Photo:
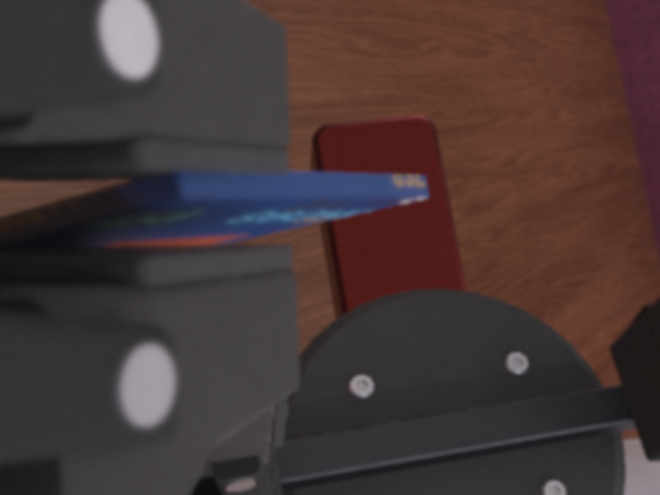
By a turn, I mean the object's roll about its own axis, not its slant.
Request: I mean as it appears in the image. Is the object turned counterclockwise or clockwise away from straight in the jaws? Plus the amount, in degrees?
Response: Counterclockwise, 10°
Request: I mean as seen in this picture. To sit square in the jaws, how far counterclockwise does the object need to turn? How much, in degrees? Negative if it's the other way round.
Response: -10
